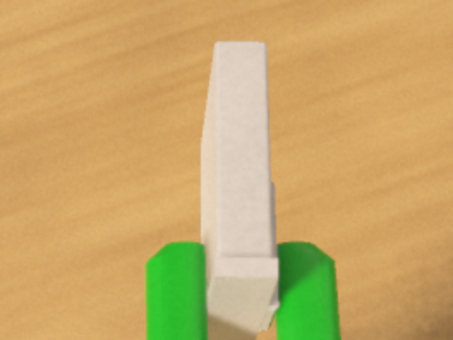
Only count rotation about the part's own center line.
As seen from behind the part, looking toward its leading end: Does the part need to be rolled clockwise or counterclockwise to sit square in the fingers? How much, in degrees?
0°
